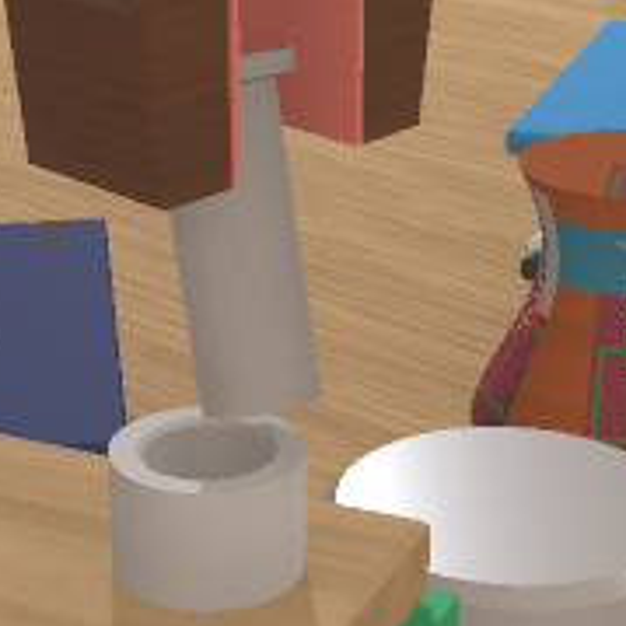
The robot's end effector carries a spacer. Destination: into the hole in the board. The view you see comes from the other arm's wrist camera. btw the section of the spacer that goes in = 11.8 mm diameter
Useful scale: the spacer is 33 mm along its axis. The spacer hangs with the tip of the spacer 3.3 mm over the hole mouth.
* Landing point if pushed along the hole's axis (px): [262, 434]
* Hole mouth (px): [206, 448]
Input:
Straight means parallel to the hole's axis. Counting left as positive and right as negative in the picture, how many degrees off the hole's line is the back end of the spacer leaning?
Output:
9°
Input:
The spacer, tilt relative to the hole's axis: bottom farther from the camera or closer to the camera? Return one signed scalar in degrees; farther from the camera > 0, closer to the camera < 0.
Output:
-15
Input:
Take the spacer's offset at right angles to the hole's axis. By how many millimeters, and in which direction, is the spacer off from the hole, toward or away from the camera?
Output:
2.8 mm away from the camera
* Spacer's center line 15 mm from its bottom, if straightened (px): [262, 257]
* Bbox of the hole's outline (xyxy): [141, 420, 271, 477]
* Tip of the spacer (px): [262, 403]
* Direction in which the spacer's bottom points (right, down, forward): [0.18, 0.96, 0.22]
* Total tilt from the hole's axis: 17 degrees
